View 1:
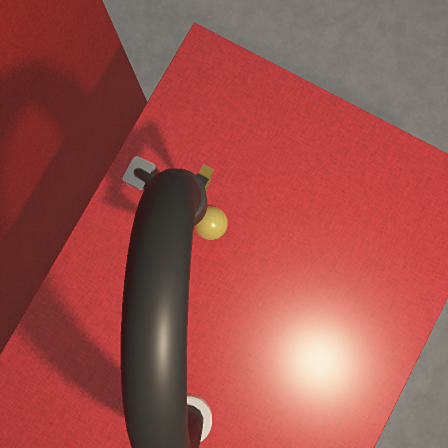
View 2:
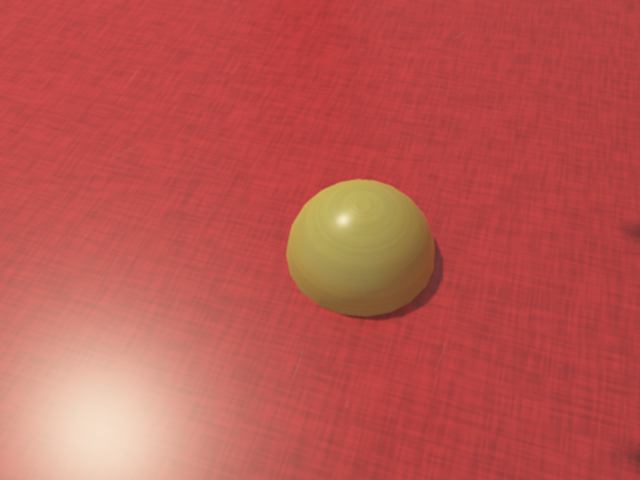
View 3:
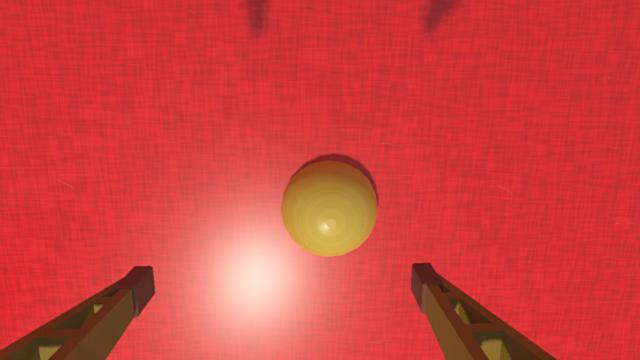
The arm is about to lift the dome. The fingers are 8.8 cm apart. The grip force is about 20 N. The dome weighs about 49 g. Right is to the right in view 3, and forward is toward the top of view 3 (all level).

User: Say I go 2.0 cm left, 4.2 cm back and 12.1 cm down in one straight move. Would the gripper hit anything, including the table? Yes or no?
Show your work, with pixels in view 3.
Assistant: Path of the gripper's tip: (283, 278) to (264, 254)
Height above the table: 15.7 cm to 3.6 cm
Nothing is in the way.
Answer: No
